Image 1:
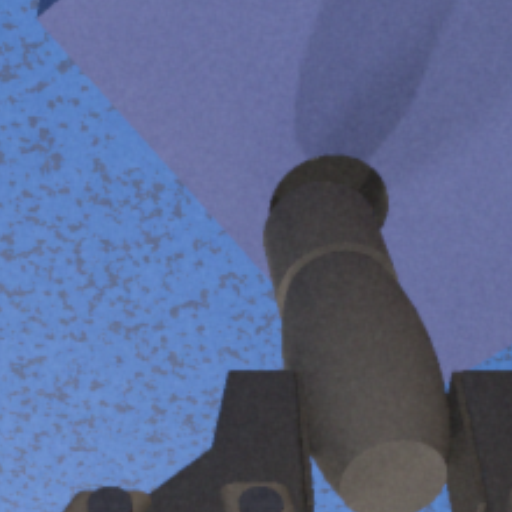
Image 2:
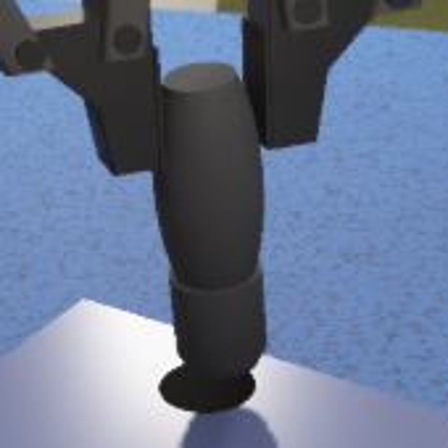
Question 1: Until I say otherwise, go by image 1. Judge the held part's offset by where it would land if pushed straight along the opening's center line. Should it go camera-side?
No.
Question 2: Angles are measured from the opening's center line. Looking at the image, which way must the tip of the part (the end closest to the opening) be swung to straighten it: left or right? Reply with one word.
right
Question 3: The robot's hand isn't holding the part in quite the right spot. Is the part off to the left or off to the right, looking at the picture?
It's off to the left.
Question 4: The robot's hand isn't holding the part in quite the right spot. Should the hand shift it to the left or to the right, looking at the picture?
It should shift it to the right.
